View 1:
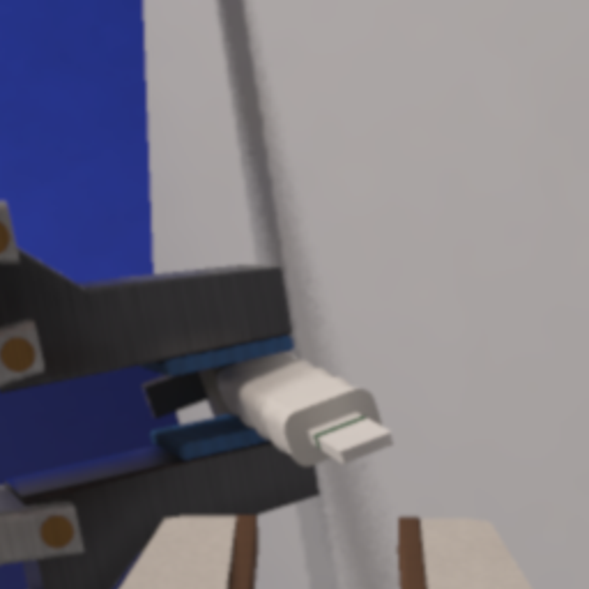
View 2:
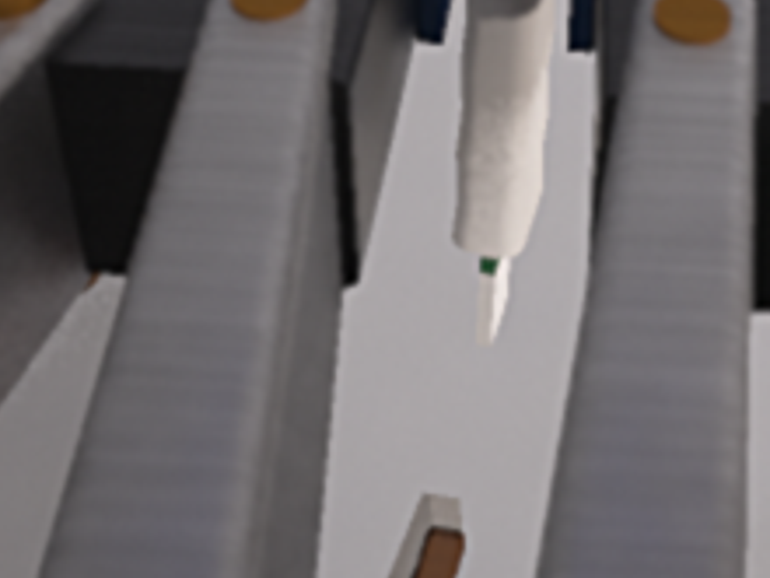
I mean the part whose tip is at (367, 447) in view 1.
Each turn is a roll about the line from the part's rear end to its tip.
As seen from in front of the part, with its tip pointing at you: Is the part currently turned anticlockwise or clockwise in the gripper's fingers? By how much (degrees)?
Anticlockwise, 9°

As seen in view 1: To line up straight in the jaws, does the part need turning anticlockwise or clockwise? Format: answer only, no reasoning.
Clockwise

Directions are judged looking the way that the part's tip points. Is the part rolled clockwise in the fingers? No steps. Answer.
Yes
